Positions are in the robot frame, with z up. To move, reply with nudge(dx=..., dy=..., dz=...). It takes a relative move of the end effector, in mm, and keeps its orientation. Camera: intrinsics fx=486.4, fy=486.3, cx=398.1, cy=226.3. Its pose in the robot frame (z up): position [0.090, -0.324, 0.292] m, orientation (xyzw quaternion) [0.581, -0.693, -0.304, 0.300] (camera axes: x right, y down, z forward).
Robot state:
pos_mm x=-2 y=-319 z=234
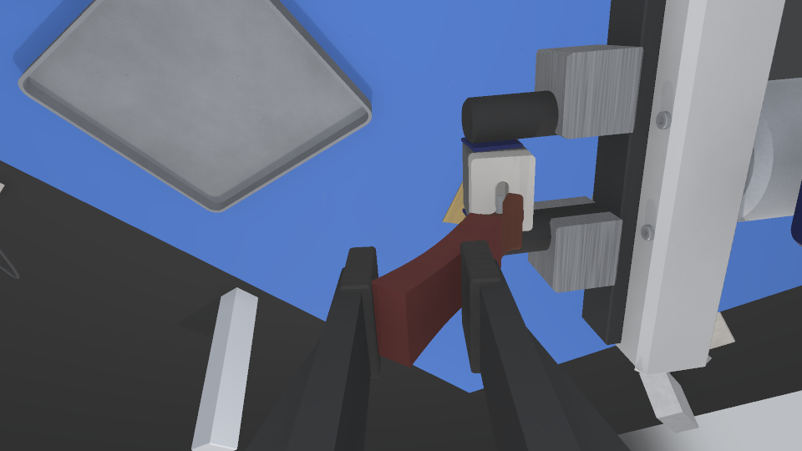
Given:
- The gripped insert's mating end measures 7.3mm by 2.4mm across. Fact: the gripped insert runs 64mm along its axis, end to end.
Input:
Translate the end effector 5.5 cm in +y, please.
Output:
nudge(dx=0, dy=55, dz=0)
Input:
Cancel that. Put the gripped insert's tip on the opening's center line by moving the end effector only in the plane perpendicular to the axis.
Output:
nudge(dx=6, dy=5, dz=-3)
